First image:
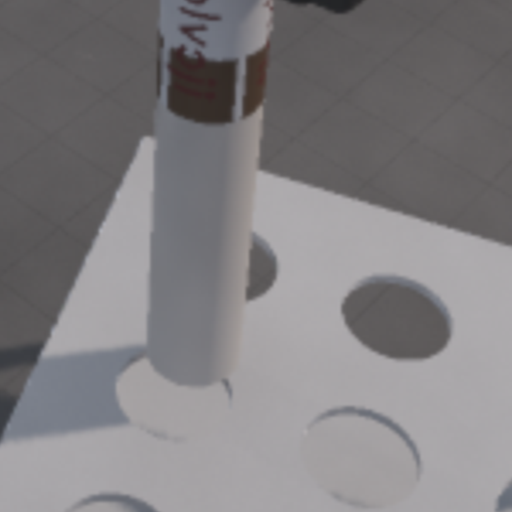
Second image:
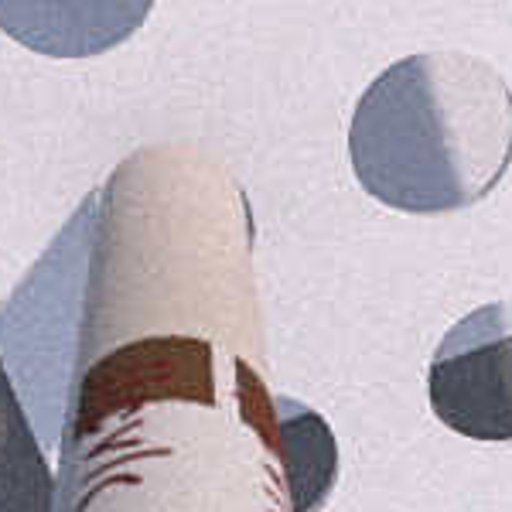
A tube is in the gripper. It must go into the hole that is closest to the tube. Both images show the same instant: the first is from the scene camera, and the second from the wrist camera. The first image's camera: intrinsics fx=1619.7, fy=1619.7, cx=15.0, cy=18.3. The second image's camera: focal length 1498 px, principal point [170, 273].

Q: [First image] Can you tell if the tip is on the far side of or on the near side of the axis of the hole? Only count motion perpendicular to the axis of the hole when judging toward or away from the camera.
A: Far side
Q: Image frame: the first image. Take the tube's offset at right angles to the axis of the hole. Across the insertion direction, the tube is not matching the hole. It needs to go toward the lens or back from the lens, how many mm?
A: Toward the lens, 4.2 mm.
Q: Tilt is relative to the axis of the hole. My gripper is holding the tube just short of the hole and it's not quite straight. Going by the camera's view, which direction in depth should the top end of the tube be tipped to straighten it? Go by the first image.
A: Toward the camera
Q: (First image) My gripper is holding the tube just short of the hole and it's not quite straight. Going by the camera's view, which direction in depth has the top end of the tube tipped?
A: Away from the camera
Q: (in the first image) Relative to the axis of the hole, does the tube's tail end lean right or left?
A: Left
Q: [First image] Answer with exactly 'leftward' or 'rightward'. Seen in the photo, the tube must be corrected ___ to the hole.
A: leftward
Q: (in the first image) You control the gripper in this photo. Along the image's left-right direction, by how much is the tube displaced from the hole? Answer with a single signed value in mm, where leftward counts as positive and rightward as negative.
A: -1.7 mm
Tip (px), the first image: [192, 355]
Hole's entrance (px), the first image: [174, 392]
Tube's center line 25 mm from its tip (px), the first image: [200, 242]
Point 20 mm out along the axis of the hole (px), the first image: [190, 312]
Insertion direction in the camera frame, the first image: [-0.06, 0.77, 0.64]
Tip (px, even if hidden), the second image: [171, 209]
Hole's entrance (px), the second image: [170, 235]
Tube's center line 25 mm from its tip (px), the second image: [171, 291]
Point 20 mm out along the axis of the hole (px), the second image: [191, 299]
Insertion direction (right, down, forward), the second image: [-0.10, -0.33, 0.94]
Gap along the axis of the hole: 5.1 mm
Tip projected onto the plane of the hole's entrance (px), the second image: [166, 196]
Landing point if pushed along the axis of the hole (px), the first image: [188, 374]
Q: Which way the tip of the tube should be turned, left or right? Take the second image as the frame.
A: It should be turned to the left.
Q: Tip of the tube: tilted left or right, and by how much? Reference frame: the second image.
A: Right by 5.6°
